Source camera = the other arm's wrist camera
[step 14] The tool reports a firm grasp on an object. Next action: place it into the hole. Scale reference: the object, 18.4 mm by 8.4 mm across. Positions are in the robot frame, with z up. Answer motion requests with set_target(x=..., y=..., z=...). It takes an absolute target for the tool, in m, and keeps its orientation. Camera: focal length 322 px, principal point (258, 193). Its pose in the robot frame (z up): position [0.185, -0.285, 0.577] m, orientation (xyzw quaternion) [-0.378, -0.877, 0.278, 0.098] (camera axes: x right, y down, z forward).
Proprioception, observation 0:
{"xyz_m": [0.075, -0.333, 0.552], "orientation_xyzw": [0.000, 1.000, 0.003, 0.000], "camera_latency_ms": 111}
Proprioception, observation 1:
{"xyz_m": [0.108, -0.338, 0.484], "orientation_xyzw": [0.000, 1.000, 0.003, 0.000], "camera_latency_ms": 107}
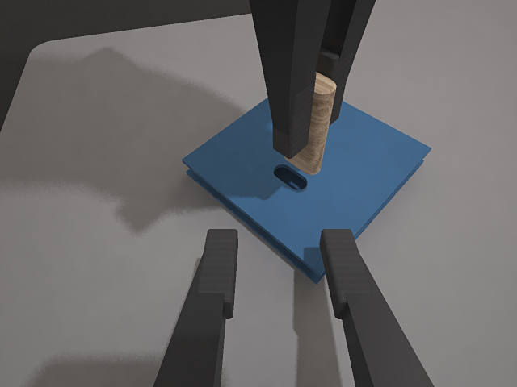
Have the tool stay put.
set_target(x=0.108, y=-0.338, z=0.484)
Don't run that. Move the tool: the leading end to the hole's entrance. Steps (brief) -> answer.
Now at [0.108, -0.338, 0.484]
Move by [0.000, -0.006, -0.016]
x: 0.108 + 0.000 = 0.108
y: -0.338 - 0.006 = -0.344
z: 0.484 - 0.016 = 0.468
Final answer: set_target(x=0.108, y=-0.344, z=0.468)
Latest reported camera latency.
107 ms
